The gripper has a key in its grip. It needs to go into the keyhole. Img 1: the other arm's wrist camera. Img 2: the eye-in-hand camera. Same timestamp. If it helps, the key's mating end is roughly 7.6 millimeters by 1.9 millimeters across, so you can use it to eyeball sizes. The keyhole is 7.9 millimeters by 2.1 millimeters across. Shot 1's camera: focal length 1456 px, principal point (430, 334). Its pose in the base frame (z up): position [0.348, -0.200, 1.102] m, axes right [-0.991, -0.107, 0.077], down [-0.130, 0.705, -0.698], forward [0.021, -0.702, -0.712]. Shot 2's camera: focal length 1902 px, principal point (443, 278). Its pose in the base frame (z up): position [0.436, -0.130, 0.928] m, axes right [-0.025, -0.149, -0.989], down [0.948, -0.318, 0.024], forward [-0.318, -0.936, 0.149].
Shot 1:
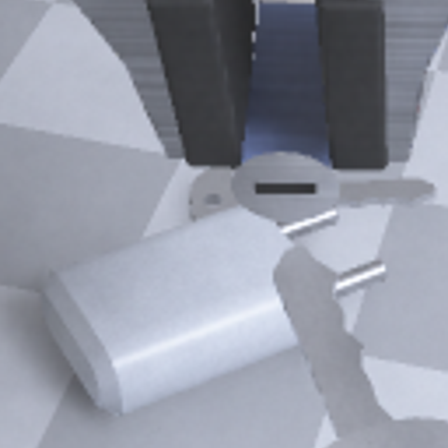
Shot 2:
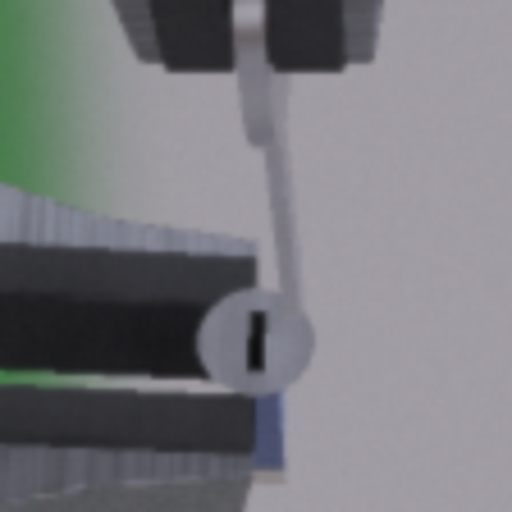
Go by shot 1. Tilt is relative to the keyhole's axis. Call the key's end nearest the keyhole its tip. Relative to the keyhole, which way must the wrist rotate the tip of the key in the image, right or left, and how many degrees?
Right, 21 degrees
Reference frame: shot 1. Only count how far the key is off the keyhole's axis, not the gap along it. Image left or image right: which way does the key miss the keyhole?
Image right
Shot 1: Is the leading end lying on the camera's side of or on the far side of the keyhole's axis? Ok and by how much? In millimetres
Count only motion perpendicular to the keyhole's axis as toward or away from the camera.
Far side, 4.5 mm
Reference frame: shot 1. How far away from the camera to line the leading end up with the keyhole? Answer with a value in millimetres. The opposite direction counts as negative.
-4.5
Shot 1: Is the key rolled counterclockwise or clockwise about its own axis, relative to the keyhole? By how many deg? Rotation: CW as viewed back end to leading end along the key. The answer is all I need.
Clockwise, 2 degrees
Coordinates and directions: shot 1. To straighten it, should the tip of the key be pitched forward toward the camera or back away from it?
The tip should be pitched forward toward the camera.
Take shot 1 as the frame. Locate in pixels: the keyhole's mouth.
(285, 188)
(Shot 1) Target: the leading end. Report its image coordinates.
(294, 252)
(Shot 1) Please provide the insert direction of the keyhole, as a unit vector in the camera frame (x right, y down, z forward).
[0.01, -0.83, 0.55]
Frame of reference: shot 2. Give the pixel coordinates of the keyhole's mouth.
(257, 341)
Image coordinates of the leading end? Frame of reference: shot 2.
(295, 310)
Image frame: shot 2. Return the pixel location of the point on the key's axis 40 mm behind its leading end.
(264, 26)
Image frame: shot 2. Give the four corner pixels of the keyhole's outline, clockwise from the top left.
(248, 310), (266, 310), (265, 372), (247, 372)
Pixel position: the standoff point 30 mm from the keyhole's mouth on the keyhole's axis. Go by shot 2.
(244, 228)
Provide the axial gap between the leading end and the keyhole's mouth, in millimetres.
6.4 mm
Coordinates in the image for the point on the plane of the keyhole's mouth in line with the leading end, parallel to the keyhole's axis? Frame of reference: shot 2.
(297, 332)
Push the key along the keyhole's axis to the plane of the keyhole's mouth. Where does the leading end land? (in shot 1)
(297, 211)
